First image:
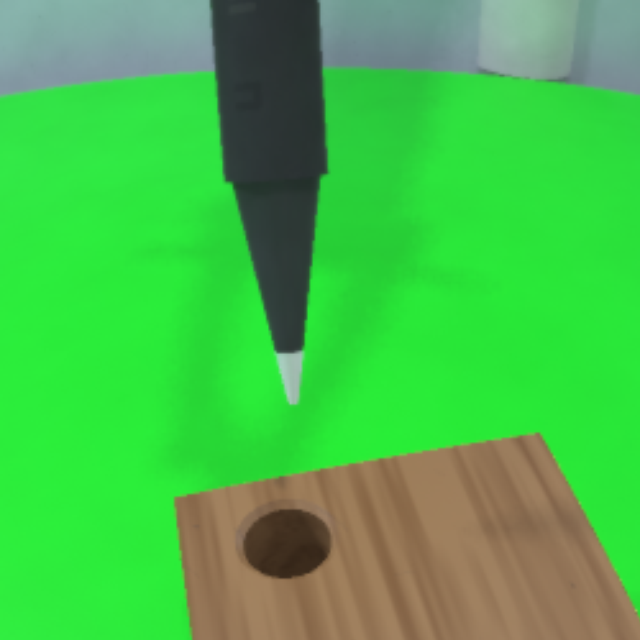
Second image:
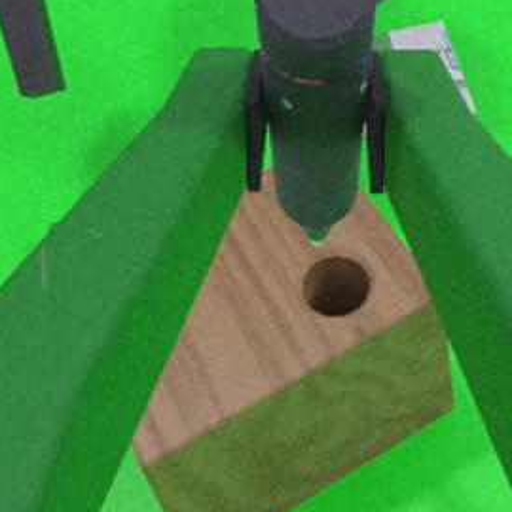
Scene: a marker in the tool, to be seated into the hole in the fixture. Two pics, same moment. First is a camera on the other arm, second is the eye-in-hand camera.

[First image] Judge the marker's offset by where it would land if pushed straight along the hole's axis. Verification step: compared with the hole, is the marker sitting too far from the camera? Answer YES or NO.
YES
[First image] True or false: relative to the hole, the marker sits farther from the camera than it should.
True
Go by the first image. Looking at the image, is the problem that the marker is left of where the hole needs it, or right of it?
It's right of it.
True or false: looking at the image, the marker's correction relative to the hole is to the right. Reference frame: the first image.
False
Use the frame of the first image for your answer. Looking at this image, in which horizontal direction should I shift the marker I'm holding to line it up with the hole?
To the left.
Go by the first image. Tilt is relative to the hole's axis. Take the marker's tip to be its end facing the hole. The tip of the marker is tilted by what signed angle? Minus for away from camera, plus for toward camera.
+20°
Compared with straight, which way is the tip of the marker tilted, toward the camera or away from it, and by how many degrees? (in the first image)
Toward the camera, 20°
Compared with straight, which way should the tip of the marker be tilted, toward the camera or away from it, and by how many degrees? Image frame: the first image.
Away from the camera, 20°
